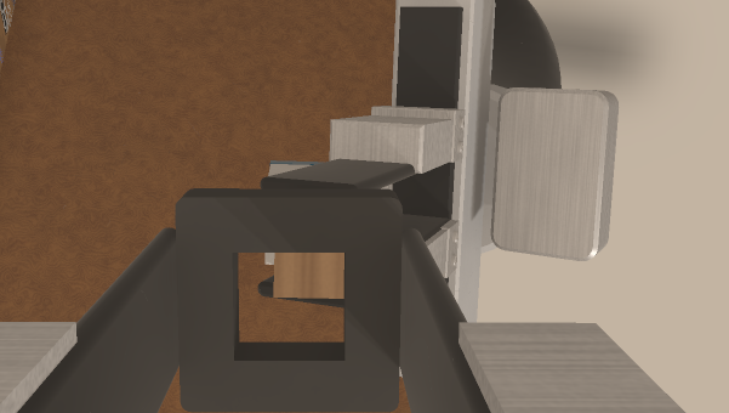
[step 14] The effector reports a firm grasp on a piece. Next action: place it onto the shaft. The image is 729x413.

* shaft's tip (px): (311, 261)
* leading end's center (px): (291, 291)
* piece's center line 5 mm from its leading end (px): (290, 300)
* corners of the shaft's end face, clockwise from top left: (275, 224), (350, 225), (347, 298), (273, 297)
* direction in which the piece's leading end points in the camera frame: [0.00, -0.15, 0.99]
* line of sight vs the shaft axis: 14 degrees

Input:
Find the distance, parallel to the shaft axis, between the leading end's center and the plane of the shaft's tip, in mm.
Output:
Unclear from nearly end-on: about 15 to 32 mm. A look from the side would settle it.
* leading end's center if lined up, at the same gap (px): (315, 292)
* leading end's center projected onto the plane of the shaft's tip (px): (290, 261)

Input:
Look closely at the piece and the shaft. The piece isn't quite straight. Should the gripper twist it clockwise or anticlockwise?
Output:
clockwise

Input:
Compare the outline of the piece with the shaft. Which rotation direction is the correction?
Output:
Clockwise

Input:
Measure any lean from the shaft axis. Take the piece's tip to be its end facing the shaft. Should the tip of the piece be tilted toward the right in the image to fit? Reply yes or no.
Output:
no

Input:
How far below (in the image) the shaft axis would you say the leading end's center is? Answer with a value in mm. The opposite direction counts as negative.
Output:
-0.2

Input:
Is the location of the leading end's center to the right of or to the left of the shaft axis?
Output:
left

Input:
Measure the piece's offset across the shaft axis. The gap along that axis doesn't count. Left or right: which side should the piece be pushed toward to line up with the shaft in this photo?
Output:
right
